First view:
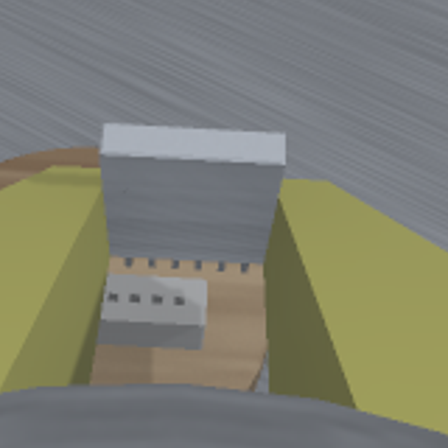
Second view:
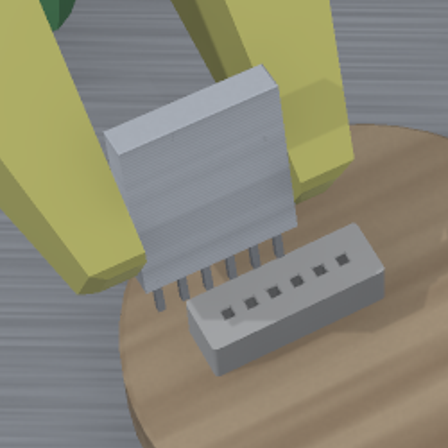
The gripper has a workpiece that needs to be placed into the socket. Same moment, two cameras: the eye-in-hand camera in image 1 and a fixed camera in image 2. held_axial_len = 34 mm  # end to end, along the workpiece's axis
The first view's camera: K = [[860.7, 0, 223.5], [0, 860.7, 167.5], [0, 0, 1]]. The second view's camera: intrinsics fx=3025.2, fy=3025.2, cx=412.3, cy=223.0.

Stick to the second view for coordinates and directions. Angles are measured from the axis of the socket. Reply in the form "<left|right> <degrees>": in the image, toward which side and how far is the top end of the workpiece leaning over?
left 2.6
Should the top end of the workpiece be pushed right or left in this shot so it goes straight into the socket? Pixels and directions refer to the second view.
Right.
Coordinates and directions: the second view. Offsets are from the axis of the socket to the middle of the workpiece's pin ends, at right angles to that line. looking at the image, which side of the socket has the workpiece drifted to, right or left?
left
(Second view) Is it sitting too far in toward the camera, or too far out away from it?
Too far in toward the camera
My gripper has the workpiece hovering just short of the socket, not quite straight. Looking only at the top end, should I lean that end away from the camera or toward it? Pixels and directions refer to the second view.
Toward the camera.
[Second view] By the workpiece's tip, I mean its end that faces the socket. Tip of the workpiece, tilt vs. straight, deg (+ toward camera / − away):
9.7°
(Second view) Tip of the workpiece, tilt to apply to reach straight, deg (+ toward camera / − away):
-9.7°
